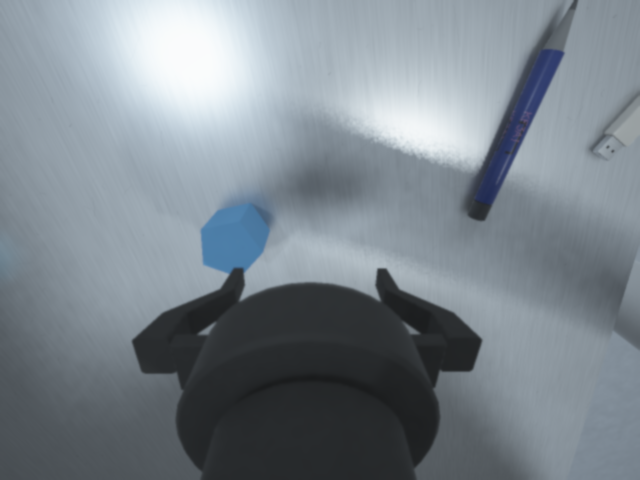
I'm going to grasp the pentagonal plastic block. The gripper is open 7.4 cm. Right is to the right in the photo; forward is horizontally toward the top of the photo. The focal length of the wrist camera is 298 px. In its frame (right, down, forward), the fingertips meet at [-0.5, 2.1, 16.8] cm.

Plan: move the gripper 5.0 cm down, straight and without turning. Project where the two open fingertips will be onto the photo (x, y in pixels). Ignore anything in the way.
[258, 239] and [362, 240]

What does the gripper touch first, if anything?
The pentagonal plastic block

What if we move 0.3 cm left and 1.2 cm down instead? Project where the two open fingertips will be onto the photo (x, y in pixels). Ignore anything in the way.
[243, 265] and [366, 266]

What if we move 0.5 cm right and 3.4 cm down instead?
[263, 249] and [373, 249]
